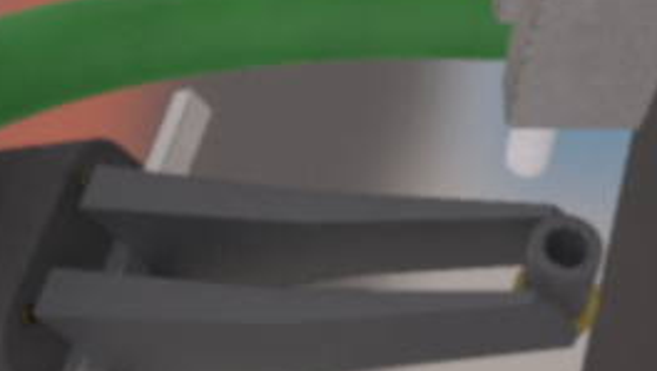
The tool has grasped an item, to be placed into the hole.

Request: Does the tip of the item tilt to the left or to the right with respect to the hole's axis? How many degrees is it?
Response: 2.4 degrees left

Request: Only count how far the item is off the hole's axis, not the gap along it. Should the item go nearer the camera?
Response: Yes
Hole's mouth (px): x=566, y=246
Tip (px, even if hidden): x=526, y=161
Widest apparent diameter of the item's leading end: 33 px
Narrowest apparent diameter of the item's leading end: 28 px
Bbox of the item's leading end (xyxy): [509, 147, 542, 175]
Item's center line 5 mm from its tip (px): x=529, y=146
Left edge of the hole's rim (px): x=544, y=241
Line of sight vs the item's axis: 31.1 degrees
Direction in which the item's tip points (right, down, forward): [0.00, 0.55, 0.84]
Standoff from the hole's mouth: 13.4 mm
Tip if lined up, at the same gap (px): x=575, y=209
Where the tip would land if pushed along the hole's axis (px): x=519, y=199
